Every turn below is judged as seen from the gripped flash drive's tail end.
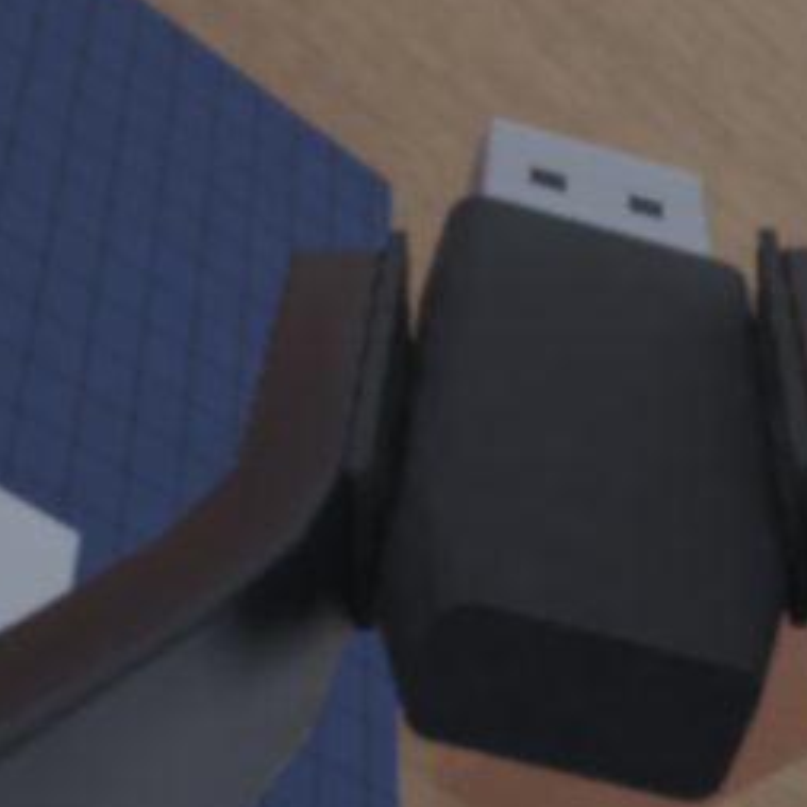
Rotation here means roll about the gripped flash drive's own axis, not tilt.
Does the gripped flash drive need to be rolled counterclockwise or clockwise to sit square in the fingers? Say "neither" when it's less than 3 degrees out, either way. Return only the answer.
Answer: counterclockwise
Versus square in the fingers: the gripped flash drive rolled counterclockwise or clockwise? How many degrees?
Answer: clockwise, 18 degrees
